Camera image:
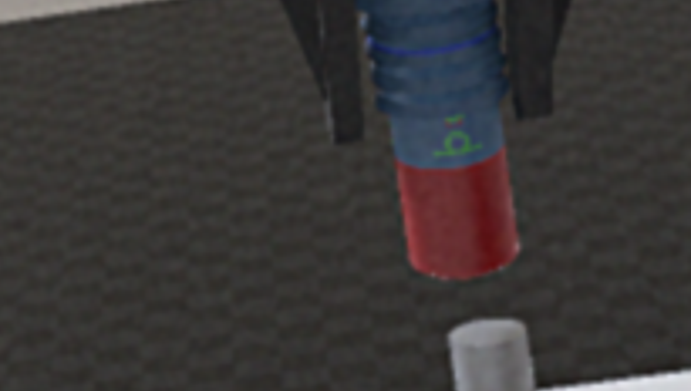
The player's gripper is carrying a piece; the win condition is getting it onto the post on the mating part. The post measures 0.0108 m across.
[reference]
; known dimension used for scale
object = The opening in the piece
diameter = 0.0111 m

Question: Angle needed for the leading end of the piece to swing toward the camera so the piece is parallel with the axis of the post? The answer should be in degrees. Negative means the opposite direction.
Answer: 8
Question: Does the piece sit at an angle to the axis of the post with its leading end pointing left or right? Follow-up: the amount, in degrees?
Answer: left, 1°
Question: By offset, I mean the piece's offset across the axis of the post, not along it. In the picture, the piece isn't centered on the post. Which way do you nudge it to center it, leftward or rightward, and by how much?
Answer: Rightward, 1.4 mm
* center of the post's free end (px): (487, 332)
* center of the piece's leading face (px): (464, 254)
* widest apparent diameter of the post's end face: 77 px
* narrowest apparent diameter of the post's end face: 25 px
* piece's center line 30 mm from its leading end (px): (436, 58)
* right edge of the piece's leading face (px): (518, 248)
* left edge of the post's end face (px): (449, 337)
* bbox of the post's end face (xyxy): [449, 319, 525, 346]
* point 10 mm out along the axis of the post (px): (476, 265)
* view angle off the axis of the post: 71°
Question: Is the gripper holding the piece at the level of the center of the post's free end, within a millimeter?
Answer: no
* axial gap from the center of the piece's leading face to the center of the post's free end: 11.4 mm
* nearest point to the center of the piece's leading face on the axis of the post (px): (475, 255)
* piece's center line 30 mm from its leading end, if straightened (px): (432, 50)
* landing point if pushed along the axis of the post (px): (476, 331)
